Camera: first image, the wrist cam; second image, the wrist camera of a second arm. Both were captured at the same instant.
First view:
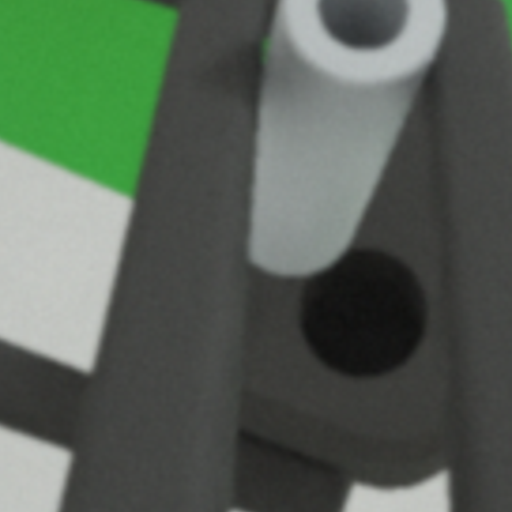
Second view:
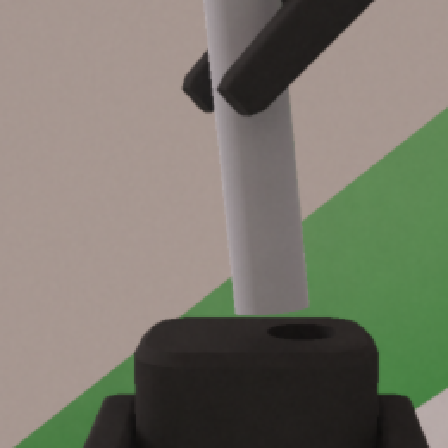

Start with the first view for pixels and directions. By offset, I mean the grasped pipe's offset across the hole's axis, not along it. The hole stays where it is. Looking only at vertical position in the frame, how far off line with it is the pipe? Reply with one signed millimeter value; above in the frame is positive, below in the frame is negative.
+7.2 mm

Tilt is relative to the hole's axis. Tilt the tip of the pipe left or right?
Right

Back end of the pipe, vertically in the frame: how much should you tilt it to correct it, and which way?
3°, down

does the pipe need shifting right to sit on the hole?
yes

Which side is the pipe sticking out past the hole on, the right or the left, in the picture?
left

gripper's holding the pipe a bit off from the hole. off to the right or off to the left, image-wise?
to the left
